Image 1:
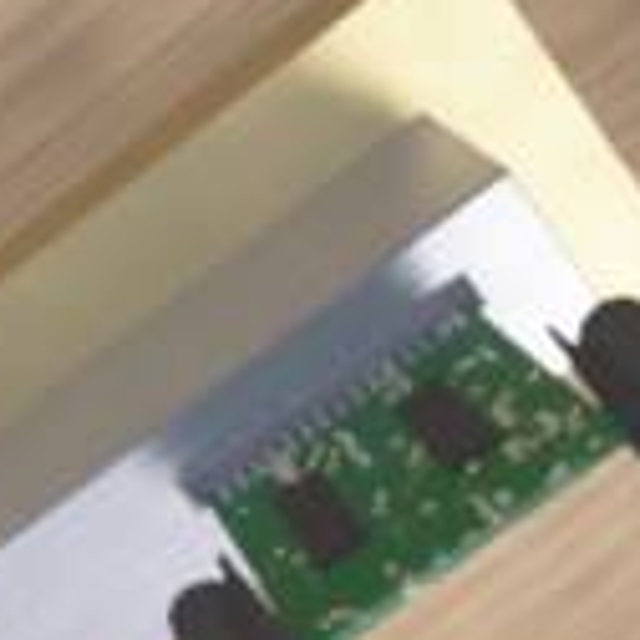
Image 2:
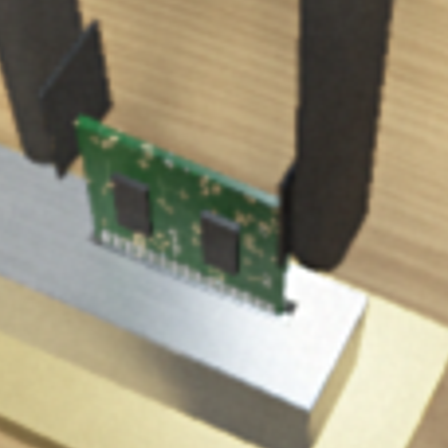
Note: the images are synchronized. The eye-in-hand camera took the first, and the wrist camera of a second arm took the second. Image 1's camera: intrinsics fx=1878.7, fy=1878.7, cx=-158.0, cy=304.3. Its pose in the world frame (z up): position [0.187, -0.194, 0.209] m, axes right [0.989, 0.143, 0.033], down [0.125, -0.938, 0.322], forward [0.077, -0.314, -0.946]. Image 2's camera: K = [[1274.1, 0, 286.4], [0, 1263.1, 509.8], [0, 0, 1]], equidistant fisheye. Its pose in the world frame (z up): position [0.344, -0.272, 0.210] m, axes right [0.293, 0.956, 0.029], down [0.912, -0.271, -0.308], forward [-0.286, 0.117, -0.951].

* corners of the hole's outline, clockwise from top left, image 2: [101, 220], [298, 303], [287, 324], [89, 239]
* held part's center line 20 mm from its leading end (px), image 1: [409, 487]
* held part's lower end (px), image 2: [189, 274]
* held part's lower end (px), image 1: [337, 404]
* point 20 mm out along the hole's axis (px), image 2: [187, 202]
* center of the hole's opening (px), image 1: [328, 394]

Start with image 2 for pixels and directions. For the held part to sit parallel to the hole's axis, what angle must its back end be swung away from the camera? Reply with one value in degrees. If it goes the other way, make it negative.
2

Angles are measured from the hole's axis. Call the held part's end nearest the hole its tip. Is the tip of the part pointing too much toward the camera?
No
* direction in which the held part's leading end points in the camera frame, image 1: [-0.07, -0.32, 0.95]
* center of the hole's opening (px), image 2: [192, 270]
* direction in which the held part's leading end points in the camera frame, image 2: [-0.05, 0.27, 0.96]
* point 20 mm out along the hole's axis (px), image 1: [390, 476]

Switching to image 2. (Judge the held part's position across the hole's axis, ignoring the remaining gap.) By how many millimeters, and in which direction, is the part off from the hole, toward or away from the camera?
1.0 mm toward the camera

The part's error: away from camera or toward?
Toward the camera.
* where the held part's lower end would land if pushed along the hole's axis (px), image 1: [335, 402]
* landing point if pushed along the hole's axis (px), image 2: [189, 276]
